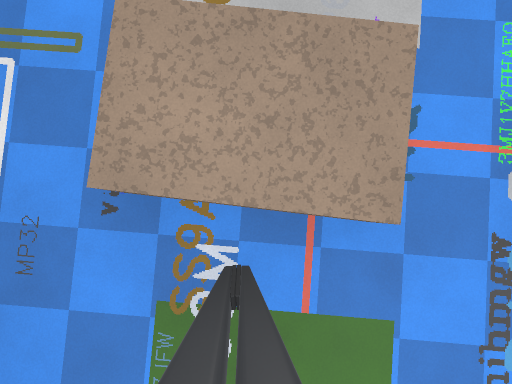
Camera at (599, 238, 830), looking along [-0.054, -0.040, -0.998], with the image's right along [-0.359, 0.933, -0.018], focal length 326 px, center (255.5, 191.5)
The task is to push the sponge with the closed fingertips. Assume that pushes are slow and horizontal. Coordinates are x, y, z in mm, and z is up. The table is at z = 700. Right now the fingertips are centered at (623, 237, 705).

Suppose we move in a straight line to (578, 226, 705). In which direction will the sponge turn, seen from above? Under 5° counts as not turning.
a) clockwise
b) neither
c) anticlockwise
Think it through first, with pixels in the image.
The push goes from (237, 271) to (253, 151).
In the image, it goes mostly up.
The center of mass is at (254, 118). Projected to the push's height, it's at (255, 124).
The push's line passes through the center of mass.
Pushing up, through the center of mass, slides it with almost no turn.
Answer: b
